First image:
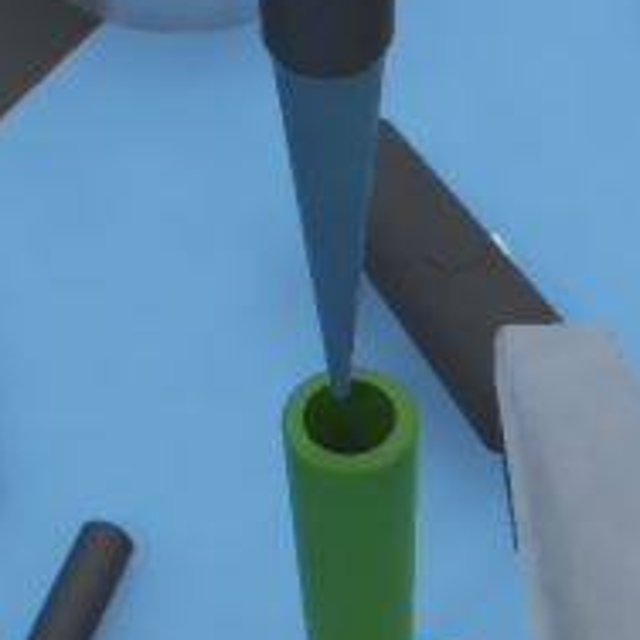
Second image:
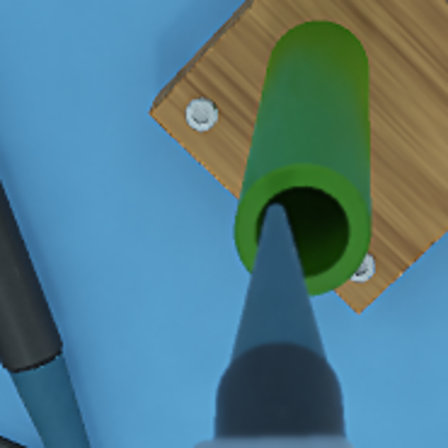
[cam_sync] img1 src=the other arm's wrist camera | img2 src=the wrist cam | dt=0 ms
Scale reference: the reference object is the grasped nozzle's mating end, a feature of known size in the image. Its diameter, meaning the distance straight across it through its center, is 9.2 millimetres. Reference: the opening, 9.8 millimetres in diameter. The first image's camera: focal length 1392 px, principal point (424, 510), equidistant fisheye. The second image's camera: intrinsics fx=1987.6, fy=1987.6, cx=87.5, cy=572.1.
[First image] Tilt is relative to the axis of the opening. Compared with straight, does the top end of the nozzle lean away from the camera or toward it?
toward
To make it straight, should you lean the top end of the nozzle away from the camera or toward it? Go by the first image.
away
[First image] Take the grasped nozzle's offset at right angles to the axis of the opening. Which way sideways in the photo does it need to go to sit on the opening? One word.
right
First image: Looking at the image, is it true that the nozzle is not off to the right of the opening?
Yes
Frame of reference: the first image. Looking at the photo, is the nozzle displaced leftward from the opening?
Yes
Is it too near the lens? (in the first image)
No
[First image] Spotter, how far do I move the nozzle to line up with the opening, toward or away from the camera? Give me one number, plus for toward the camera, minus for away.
+3 mm
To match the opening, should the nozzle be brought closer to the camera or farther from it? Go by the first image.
Closer
